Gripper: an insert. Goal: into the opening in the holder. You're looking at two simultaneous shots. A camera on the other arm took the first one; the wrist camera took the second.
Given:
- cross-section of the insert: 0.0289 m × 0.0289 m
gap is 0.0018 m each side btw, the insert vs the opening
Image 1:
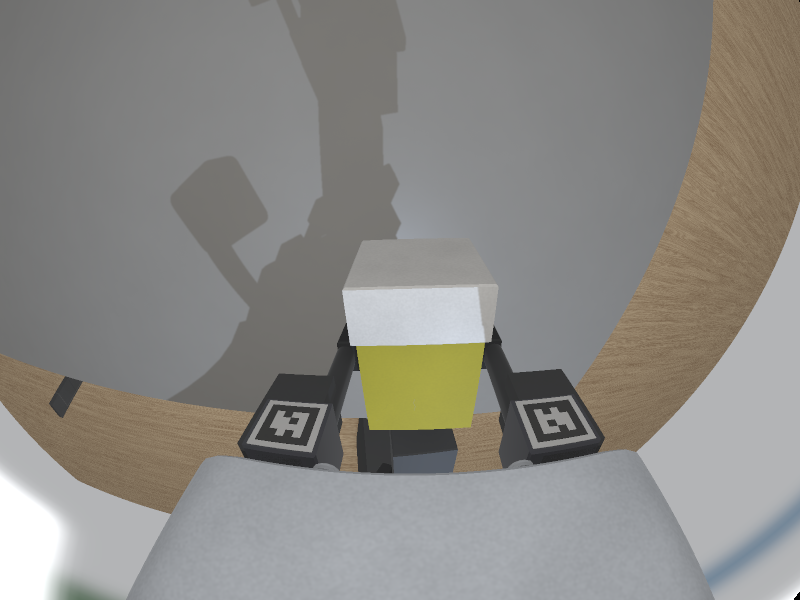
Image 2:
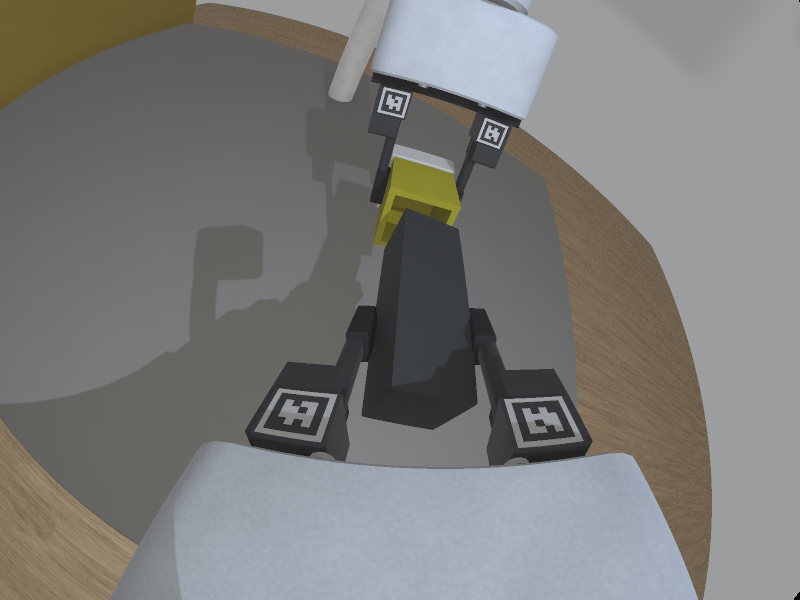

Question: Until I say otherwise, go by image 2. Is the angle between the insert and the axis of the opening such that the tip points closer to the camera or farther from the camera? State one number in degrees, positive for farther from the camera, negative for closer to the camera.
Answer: 0

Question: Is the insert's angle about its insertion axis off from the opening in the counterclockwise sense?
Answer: No.

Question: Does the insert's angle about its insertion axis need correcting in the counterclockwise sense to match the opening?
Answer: Yes.

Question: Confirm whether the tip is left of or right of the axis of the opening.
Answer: right

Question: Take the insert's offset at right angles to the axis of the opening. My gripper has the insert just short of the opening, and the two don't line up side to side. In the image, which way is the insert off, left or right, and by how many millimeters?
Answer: Right, 3 mm

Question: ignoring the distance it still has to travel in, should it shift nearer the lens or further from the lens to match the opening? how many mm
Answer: further from the lens, 5 mm

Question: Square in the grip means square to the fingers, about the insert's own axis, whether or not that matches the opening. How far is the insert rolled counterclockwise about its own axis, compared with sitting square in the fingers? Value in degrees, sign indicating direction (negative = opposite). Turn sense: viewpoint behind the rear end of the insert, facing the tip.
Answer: -25

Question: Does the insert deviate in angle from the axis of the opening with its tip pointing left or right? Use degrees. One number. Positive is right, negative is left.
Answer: 1

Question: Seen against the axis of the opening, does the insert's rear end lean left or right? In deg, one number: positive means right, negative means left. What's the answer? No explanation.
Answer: -1

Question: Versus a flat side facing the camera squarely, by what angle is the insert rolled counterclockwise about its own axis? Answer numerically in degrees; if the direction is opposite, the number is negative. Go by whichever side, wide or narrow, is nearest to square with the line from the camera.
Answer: -25
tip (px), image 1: (421, 428)
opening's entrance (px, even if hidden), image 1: (418, 393)
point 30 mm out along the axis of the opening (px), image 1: (418, 433)
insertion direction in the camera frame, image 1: [-0.04, -0.88, -0.47]
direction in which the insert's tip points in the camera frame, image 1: [-0.02, -0.88, -0.47]
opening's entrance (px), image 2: (415, 225)
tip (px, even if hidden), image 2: (420, 238)
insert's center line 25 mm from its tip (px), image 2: (419, 271)
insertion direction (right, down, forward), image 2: [0.04, -0.75, 0.67]
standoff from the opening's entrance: 18 mm
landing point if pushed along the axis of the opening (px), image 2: (419, 219)
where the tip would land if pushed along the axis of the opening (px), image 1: (421, 402)

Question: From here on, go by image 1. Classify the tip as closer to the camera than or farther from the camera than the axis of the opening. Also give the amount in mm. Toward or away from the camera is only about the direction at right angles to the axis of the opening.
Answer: 5 mm closer

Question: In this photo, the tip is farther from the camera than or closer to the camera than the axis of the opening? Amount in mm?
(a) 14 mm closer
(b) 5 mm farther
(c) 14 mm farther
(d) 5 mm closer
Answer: d
